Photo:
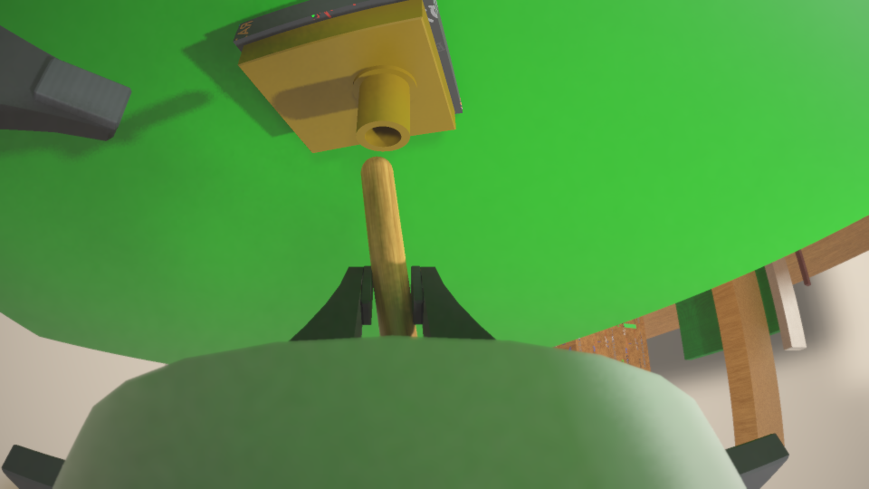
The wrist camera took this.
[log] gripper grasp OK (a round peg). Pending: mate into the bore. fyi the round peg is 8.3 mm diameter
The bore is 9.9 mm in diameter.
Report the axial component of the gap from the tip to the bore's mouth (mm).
7.4 mm
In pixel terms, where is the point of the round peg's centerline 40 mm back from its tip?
x=394, y=310
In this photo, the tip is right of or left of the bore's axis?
Left
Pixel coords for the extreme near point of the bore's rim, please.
x=383, y=126
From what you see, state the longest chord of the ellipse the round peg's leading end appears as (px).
14 px
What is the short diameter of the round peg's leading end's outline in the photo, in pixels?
8 px
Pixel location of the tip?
x=375, y=159
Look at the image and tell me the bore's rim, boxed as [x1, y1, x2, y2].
[364, 126, 401, 146]
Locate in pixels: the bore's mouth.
x=383, y=136
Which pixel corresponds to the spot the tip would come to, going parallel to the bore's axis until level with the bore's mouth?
x=376, y=135
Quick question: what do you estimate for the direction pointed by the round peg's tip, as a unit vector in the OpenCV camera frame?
[-0.16, -0.94, 0.31]
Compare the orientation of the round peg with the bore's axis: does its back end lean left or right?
Right
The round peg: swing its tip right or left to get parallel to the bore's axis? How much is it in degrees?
Right, 7 degrees
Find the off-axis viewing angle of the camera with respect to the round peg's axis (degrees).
58 degrees
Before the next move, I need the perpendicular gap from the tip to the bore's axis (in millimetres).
1.9 mm
